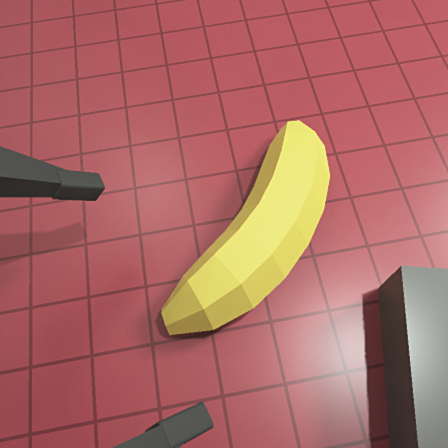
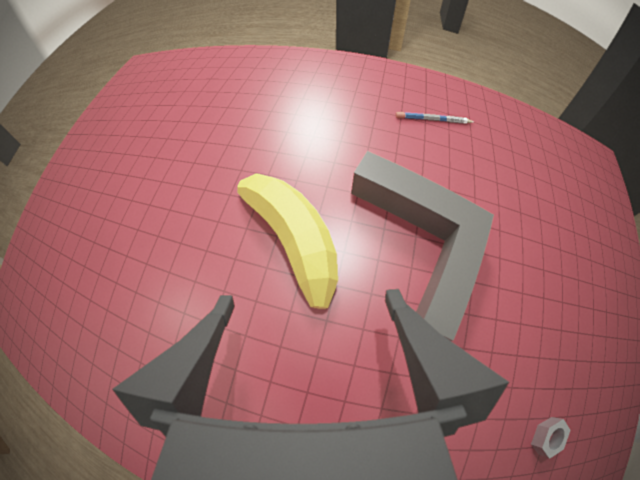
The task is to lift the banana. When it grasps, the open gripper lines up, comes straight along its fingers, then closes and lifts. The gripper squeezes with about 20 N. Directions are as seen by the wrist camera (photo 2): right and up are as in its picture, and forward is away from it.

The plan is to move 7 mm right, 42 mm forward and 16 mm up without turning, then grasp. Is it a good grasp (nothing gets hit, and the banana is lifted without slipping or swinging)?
Yes
